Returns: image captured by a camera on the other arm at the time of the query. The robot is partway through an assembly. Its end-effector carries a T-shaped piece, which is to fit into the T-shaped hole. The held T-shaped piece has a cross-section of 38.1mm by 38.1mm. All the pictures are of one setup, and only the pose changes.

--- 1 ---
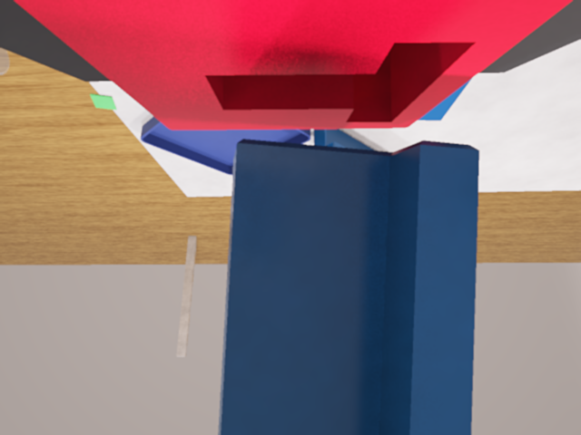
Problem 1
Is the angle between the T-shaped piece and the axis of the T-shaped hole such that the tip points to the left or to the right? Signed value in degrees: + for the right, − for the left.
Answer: 3
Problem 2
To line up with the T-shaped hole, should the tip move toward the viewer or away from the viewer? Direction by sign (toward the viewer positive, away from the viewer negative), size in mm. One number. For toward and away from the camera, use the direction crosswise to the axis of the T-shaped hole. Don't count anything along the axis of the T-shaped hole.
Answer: 6
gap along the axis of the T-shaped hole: 10 mm

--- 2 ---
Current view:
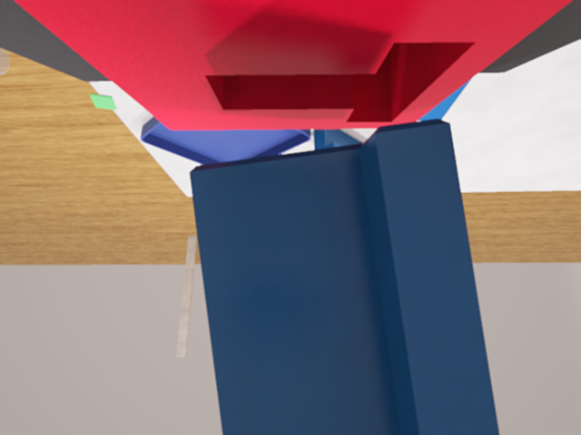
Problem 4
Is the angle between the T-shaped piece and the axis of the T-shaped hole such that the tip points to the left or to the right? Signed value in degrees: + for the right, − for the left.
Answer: -7
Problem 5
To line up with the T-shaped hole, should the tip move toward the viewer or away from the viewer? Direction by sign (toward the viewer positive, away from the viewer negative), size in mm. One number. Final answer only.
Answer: 0
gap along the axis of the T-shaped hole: 12 mm

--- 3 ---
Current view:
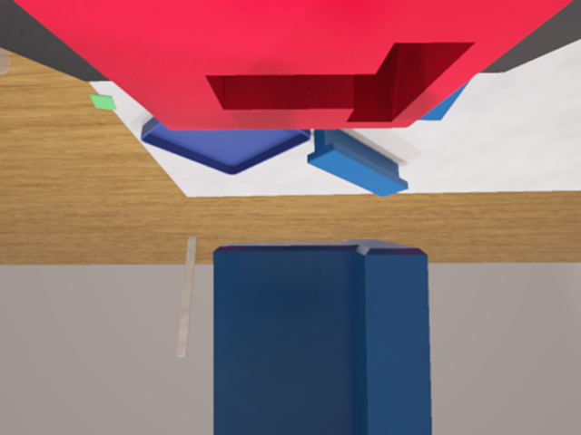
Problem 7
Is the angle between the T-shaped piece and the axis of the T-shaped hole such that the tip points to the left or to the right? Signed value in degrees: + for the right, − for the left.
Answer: 0
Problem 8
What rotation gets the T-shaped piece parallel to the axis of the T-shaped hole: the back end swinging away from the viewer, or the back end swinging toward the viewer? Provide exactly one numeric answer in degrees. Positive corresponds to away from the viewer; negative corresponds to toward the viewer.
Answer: 0
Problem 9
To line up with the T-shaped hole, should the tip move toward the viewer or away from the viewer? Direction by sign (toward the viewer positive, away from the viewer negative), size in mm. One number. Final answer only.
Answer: 12
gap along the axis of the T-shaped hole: 29 mm

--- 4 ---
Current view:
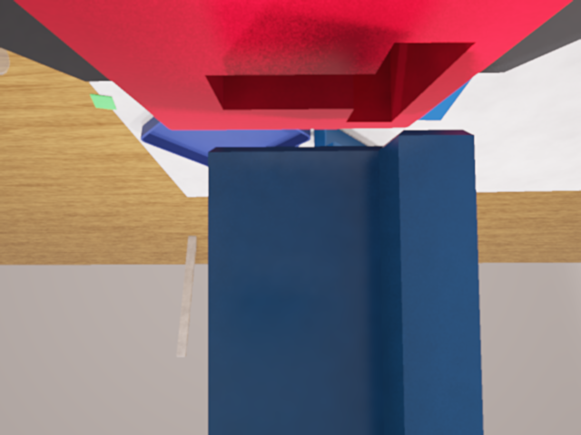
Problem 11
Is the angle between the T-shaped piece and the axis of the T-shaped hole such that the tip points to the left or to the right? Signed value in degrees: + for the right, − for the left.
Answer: 0
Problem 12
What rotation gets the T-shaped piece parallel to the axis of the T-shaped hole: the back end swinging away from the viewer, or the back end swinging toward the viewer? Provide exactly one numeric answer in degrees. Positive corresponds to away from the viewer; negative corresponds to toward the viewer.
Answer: 0
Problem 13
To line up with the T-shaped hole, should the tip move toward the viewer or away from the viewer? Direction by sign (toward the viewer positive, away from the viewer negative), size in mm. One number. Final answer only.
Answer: 0
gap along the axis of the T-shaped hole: 11 mm

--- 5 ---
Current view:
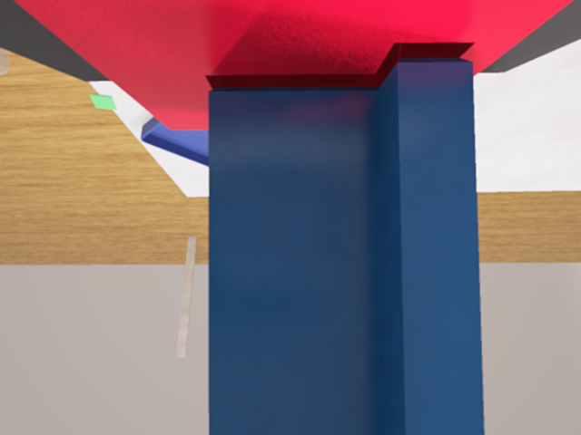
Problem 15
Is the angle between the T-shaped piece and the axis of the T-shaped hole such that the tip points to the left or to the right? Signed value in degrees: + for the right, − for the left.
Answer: 0
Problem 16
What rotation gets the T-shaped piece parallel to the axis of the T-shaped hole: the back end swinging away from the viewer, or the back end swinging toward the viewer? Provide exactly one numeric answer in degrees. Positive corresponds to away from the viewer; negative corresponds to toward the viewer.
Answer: 0
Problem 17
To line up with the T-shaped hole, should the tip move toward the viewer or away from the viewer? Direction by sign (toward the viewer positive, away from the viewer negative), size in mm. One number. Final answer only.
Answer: 0
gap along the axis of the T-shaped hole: 1 mm

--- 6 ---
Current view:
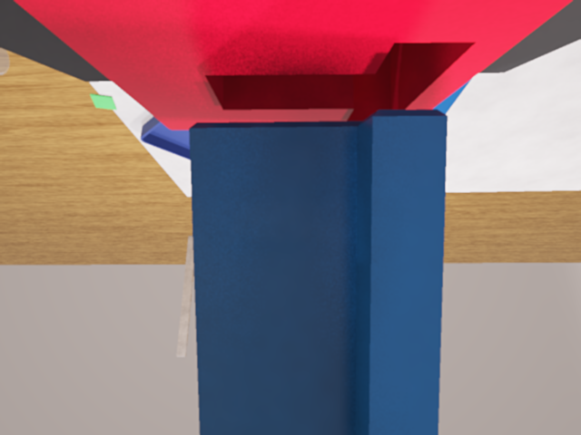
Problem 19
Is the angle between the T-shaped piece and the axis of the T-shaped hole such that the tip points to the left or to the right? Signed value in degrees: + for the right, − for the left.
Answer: 0
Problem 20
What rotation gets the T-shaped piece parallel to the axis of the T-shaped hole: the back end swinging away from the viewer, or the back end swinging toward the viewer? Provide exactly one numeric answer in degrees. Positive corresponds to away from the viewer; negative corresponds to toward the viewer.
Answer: -8
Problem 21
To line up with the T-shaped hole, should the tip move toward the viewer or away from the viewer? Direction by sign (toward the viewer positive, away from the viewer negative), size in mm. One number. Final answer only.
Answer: 0
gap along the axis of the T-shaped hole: 6 mm

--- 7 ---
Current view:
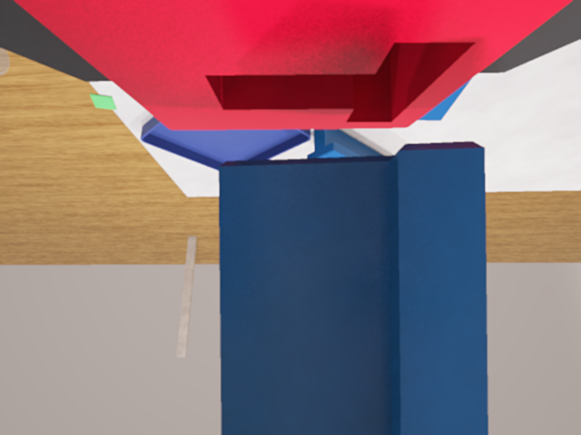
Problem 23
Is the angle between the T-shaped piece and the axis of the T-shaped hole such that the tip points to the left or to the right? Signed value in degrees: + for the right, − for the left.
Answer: 0
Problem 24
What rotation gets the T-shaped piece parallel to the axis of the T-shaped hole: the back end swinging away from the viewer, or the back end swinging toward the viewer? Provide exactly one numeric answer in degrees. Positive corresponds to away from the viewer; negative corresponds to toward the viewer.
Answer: -2
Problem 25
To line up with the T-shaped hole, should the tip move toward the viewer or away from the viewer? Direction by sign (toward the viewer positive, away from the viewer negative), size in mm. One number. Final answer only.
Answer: -1
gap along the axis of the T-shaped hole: 13 mm
